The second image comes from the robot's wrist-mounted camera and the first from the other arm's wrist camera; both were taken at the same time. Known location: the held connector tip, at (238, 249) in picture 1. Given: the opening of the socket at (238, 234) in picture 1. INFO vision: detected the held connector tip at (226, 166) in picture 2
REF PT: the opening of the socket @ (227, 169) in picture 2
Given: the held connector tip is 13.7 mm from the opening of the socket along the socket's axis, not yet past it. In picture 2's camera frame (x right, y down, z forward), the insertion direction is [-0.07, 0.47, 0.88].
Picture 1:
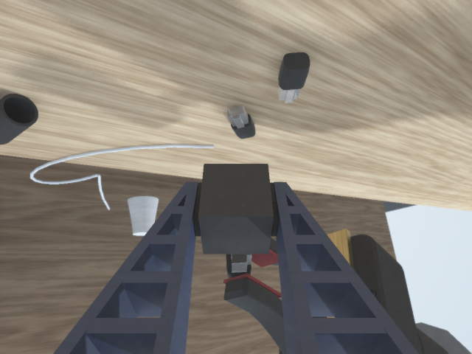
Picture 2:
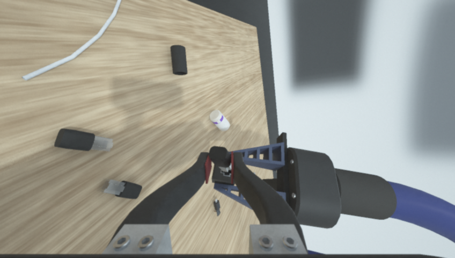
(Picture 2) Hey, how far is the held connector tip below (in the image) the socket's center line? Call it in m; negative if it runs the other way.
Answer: -0.0001
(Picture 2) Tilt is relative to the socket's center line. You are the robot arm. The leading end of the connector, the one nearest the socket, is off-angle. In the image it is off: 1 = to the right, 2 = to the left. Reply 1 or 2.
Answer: 1
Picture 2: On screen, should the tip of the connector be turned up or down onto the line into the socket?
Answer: up
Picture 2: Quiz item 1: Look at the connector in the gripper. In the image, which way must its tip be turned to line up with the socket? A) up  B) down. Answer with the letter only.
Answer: A
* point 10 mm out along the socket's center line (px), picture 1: (238, 248)
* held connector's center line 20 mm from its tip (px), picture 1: (238, 262)
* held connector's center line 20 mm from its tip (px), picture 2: (221, 158)
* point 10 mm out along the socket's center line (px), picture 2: (228, 167)
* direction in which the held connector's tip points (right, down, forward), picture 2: [0.18, 0.49, 0.85]
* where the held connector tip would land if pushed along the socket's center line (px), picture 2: (225, 169)
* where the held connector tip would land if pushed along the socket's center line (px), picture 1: (238, 230)
